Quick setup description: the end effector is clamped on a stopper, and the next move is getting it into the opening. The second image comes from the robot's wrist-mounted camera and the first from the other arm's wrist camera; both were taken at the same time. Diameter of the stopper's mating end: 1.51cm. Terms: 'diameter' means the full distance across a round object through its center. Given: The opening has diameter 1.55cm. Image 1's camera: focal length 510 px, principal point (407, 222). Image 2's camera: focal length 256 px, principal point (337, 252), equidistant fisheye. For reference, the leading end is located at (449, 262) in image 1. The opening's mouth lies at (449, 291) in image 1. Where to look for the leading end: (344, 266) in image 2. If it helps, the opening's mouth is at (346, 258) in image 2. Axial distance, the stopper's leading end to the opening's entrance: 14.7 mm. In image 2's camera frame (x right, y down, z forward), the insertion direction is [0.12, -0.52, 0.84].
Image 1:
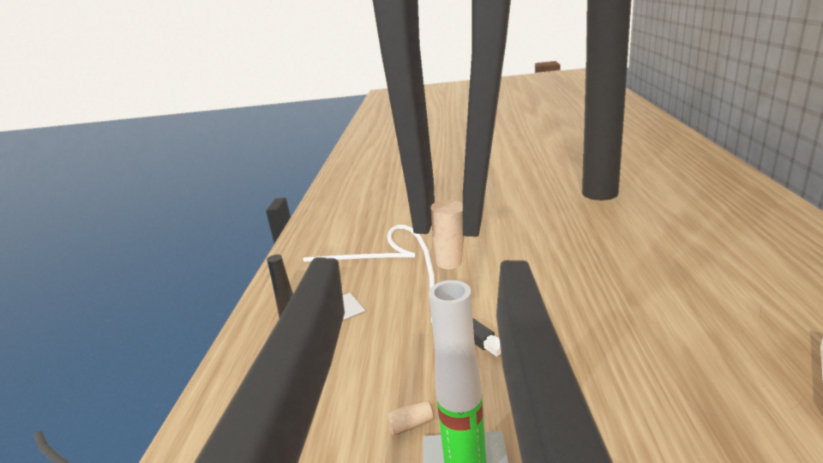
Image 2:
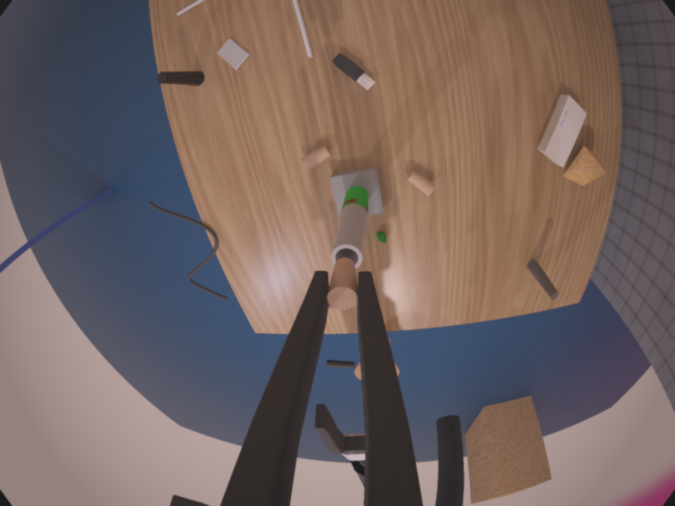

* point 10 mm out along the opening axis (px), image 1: (448, 274)
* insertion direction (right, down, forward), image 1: [0.11, 0.90, 0.43]
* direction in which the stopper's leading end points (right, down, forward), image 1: [0.05, 0.90, 0.44]
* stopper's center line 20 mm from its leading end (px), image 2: (343, 286)
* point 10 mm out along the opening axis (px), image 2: (345, 266)
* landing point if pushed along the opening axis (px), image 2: (347, 253)
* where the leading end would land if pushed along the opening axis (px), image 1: (451, 287)
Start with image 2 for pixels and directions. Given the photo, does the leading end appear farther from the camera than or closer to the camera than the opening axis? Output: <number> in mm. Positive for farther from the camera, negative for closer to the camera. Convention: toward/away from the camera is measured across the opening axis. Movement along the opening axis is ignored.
-4
